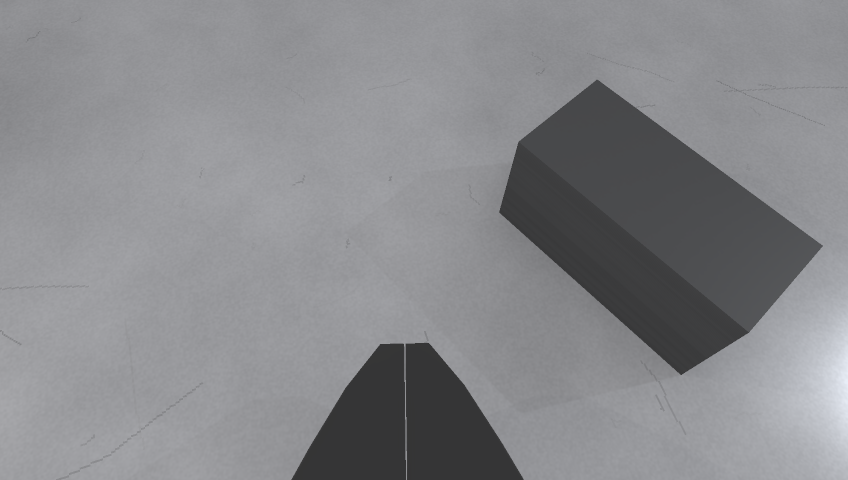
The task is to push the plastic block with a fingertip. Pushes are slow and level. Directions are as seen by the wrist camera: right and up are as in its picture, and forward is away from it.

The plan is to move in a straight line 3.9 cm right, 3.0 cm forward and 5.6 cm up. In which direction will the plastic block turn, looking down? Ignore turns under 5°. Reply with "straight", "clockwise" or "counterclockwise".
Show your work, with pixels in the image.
The push goes from [405, 376] to [568, 117].
In the image, it goes mostly up.
The center of mass is at [639, 226].
The push's line passes left of the center of mass.
Pushing up, left of the center of mass, turns it clockwise.
Answer: clockwise
